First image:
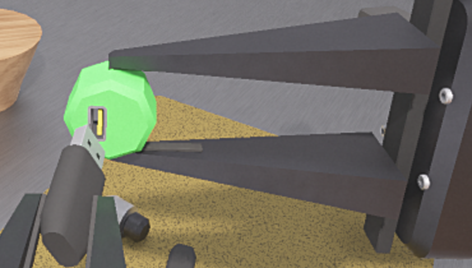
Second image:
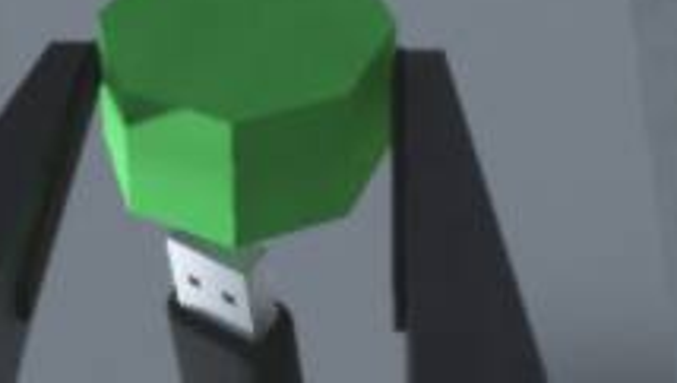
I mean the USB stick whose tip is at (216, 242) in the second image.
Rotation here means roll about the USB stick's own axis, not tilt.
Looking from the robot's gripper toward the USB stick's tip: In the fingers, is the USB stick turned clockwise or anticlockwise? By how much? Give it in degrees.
anticlockwise, 31°
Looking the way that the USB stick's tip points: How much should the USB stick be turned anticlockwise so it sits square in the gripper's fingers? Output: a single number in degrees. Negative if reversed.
-31
